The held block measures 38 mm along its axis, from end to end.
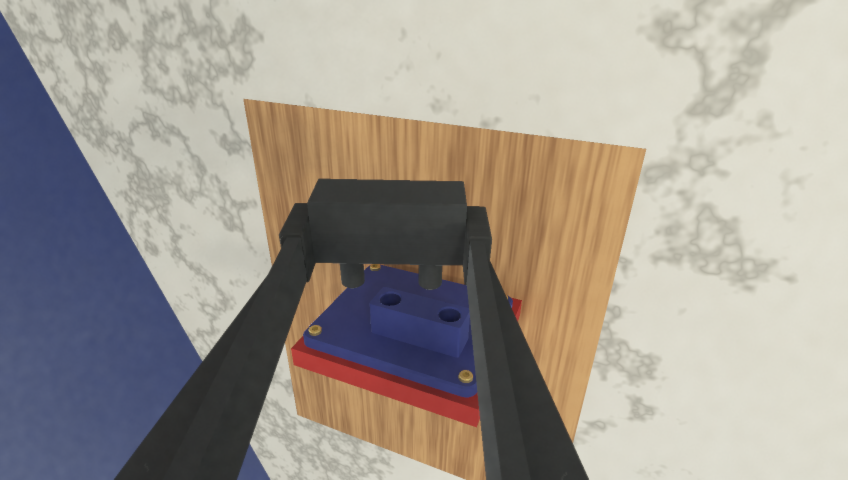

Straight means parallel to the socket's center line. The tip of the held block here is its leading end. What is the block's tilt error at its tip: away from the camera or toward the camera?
The tip is off by 3.6° away from the camera.
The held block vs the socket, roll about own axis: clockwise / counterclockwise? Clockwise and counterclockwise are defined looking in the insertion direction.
counterclockwise
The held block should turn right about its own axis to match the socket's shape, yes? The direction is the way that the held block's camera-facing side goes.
no
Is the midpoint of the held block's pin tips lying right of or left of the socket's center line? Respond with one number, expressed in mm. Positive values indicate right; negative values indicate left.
-11
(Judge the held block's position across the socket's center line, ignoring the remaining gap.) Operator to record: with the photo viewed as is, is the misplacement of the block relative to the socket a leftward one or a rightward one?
Leftward
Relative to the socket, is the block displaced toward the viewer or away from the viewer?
Toward the viewer
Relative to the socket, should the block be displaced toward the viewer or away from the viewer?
Away from the viewer
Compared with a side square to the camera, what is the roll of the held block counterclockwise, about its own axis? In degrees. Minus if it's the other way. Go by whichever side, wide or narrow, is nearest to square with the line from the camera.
-5.0
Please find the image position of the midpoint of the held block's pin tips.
(391, 282)
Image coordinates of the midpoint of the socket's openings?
(419, 306)
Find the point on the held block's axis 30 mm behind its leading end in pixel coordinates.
(389, 211)
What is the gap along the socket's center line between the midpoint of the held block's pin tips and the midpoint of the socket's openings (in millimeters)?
28 mm
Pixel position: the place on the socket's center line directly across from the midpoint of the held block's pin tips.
(419, 251)
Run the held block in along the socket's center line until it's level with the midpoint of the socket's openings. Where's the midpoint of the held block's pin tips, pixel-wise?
(393, 341)
